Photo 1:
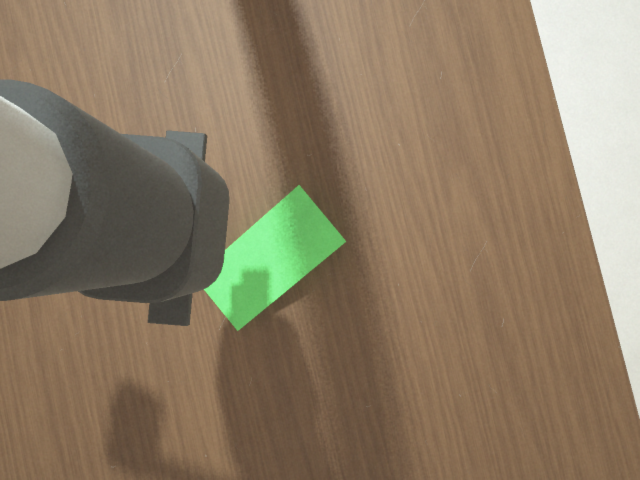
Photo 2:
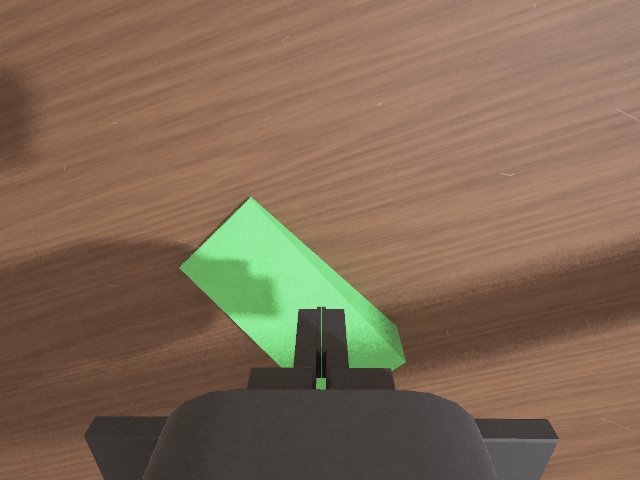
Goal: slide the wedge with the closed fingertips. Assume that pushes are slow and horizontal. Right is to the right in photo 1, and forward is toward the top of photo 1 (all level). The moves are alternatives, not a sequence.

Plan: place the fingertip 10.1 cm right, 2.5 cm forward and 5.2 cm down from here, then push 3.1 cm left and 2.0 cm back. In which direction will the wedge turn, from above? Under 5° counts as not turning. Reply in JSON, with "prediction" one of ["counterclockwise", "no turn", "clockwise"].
{"prediction": "no turn"}

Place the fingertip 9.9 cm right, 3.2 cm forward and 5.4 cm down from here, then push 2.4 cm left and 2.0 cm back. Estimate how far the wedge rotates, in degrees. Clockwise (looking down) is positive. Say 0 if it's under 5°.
0

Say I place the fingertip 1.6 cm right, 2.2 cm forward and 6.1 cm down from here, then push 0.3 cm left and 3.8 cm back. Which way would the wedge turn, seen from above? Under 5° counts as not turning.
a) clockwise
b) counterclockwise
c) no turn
b
